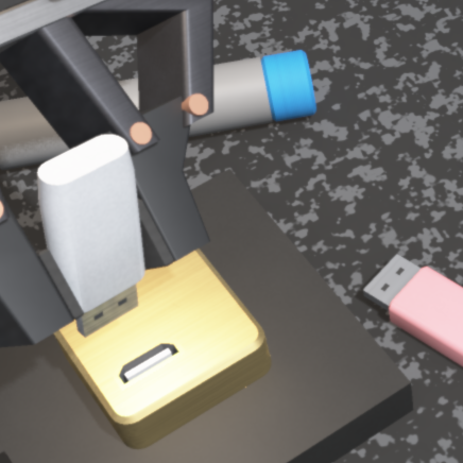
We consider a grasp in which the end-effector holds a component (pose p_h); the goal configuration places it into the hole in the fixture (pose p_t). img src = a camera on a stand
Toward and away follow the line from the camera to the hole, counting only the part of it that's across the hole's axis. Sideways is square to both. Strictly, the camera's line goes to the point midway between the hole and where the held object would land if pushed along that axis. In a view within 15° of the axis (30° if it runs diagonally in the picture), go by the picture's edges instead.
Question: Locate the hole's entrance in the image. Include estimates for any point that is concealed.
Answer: (147, 361)
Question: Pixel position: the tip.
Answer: (106, 317)
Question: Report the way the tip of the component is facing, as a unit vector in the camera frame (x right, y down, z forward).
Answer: [-0.10, 0.70, 0.70]
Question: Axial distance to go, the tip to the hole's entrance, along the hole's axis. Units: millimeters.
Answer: 17.8 mm
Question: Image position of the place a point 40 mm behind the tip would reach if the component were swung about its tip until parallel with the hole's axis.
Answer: (55, 201)
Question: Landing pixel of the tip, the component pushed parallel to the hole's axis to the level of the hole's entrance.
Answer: (124, 360)
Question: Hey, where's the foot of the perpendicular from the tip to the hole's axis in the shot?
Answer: (129, 318)
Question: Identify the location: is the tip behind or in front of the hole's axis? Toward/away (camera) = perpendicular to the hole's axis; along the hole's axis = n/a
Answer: behind
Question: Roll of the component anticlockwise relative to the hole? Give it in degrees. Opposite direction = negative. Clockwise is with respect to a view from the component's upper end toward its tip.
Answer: +10
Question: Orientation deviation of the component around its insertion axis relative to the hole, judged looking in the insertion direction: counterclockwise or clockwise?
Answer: counterclockwise
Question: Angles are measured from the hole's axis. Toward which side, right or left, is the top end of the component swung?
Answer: right
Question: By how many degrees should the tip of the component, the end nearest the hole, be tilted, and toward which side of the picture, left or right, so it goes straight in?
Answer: 10° to the right
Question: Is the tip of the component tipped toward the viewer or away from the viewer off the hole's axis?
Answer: toward
